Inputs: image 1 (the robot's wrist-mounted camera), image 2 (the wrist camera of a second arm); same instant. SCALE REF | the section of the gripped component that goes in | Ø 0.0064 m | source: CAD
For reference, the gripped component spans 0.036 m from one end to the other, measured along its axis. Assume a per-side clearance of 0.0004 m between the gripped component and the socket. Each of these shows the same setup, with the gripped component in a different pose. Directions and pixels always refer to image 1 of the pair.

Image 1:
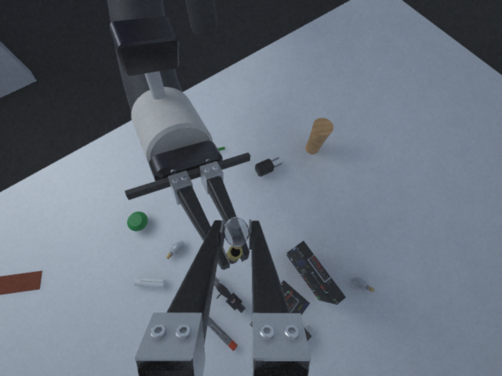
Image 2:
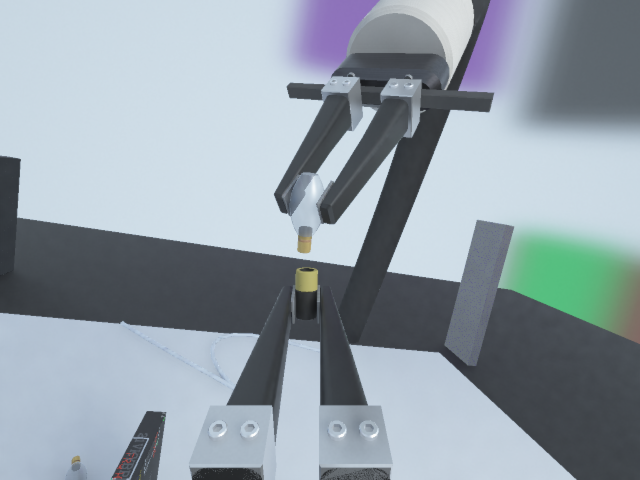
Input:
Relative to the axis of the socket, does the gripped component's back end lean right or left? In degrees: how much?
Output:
8.9° left

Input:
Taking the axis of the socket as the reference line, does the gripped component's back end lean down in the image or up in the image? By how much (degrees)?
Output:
8.7° up

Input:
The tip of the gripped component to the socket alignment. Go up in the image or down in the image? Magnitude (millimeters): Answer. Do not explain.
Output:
2.9 mm down

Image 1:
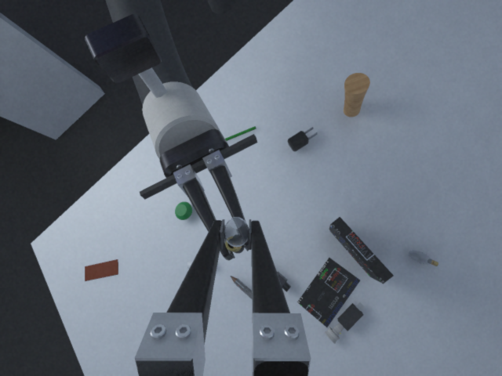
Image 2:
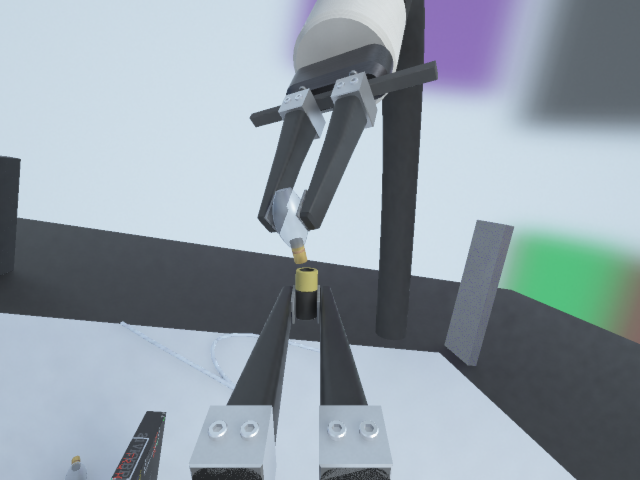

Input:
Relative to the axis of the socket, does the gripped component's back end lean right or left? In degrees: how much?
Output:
7.3° right

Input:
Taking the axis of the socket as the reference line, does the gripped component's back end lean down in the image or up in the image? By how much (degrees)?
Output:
14.4° up

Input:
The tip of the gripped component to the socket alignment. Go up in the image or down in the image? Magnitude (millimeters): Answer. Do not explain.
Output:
1.6 mm up

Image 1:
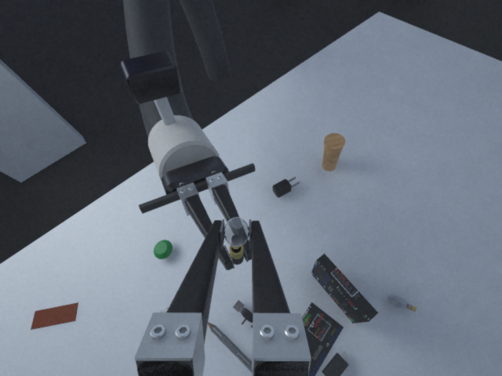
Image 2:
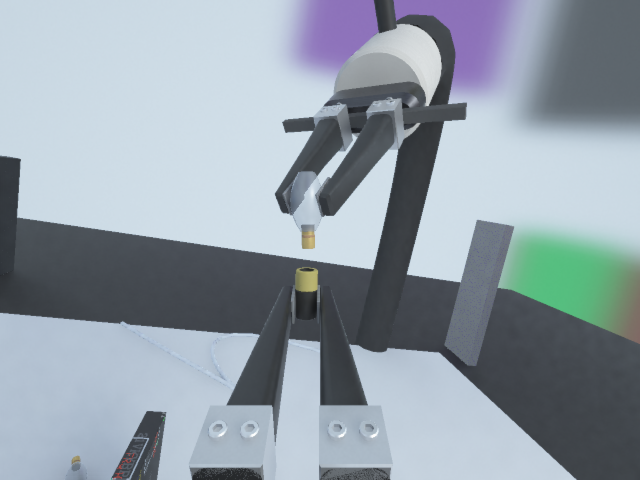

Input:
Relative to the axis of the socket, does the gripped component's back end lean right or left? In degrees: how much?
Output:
2.9° right

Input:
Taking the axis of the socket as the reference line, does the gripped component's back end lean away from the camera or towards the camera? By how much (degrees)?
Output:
0.7° towards

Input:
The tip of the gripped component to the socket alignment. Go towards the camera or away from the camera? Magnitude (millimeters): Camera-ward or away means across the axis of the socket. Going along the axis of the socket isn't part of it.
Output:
1.4 mm away
